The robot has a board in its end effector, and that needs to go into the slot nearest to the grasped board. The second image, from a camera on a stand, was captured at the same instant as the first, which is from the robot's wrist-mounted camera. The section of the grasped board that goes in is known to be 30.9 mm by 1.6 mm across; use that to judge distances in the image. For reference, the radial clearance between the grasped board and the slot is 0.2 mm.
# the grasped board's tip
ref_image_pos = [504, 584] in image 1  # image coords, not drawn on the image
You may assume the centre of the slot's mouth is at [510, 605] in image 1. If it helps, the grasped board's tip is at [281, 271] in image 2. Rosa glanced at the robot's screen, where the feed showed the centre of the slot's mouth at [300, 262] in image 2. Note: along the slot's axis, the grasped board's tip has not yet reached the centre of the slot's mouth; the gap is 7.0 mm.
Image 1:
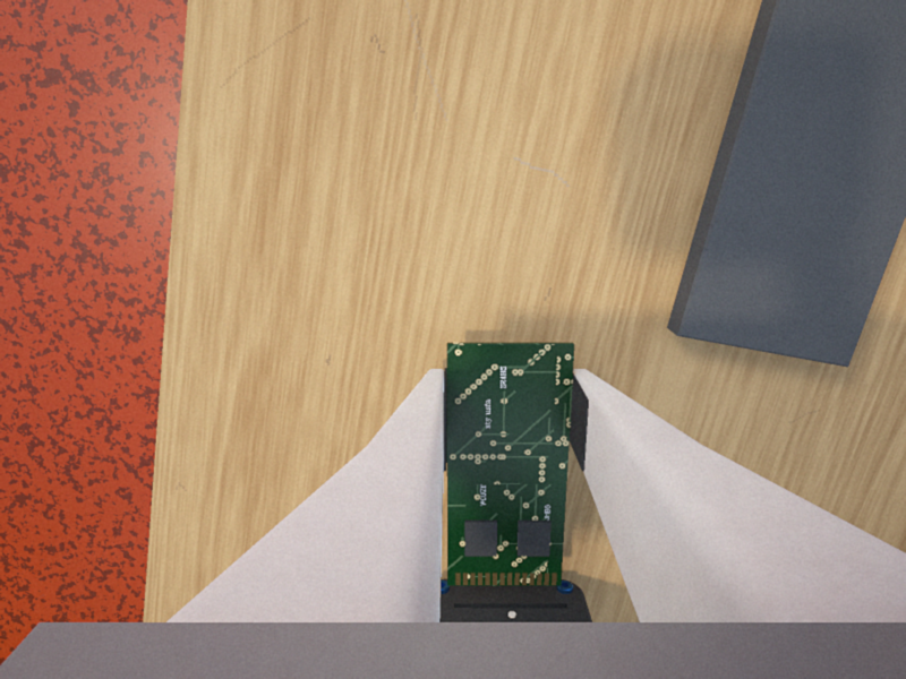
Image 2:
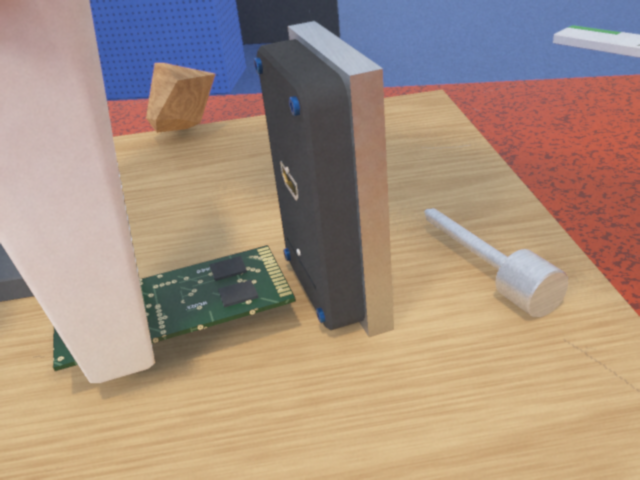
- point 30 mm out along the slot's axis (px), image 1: [513, 509]
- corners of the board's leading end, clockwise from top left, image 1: [447, 582], [560, 582], [561, 586], [447, 586]
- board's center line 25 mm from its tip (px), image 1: [506, 502]
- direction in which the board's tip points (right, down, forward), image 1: [0.00, 0.96, 0.27]
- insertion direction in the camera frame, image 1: [0.00, 0.96, 0.27]
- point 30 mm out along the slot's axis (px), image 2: [207, 288]
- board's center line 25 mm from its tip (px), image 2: [202, 293]
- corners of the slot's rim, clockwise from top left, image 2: [286, 235], [316, 287], [316, 292], [287, 240]
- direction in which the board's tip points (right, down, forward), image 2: [0.94, -0.25, 0.22]
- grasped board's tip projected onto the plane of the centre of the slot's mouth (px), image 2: [302, 265]
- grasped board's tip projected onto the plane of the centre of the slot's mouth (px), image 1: [503, 605]
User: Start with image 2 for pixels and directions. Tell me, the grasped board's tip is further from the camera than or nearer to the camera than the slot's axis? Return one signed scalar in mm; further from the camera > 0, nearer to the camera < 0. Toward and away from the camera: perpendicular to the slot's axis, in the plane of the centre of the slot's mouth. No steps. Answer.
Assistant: -1.7
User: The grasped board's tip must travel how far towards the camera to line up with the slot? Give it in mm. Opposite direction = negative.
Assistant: -1.7
